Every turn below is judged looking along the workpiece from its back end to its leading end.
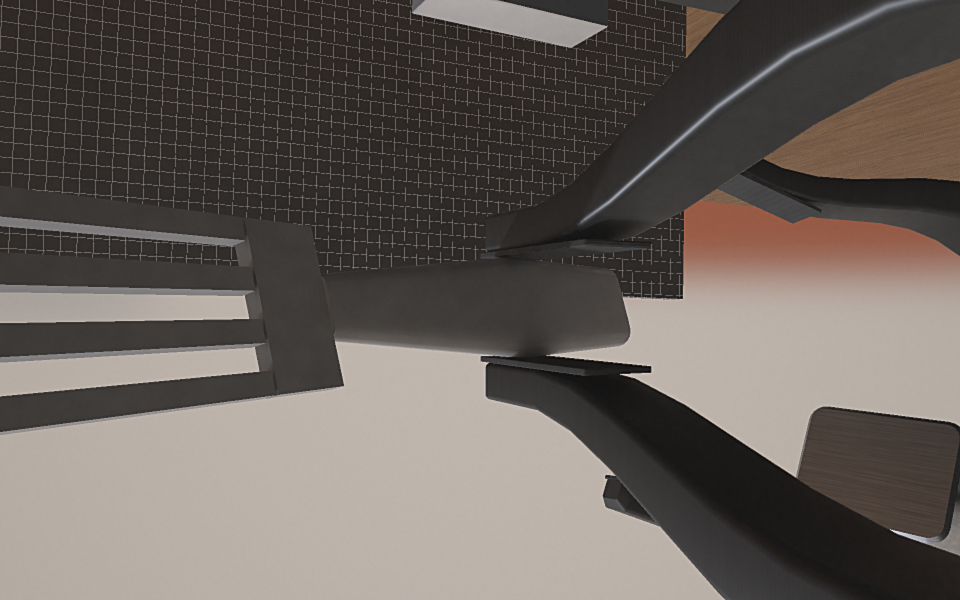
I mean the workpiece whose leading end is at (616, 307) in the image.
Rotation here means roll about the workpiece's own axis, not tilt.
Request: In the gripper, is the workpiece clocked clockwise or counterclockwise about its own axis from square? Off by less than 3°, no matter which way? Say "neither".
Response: counterclockwise
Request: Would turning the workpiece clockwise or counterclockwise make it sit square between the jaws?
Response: clockwise
